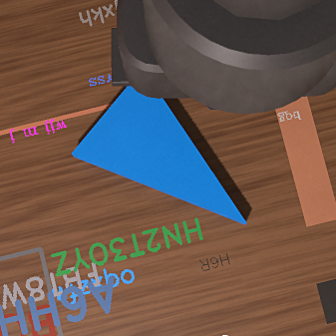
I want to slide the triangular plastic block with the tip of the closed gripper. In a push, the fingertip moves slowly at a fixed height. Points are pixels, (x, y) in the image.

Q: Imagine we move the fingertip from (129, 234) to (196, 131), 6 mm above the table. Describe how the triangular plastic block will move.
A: It slides, and turns counterclockwise by about 50° (seen from above).
